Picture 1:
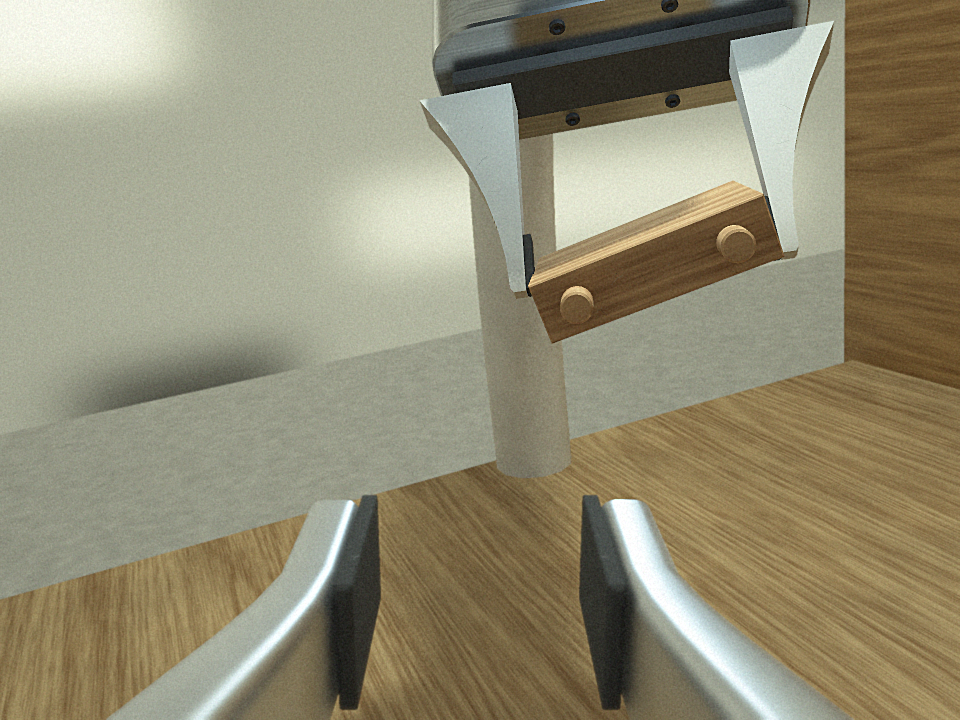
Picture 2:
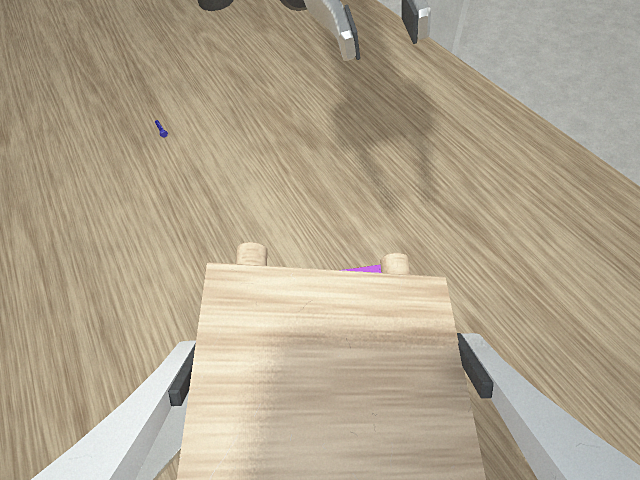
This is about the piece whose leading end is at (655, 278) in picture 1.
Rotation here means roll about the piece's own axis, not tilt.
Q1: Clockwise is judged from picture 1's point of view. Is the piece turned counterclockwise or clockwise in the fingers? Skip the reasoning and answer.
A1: counterclockwise
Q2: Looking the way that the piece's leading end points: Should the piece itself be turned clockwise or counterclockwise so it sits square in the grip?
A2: counterclockwise
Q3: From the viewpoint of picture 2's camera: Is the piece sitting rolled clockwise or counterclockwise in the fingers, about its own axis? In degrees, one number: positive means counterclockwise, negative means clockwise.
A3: -13.1
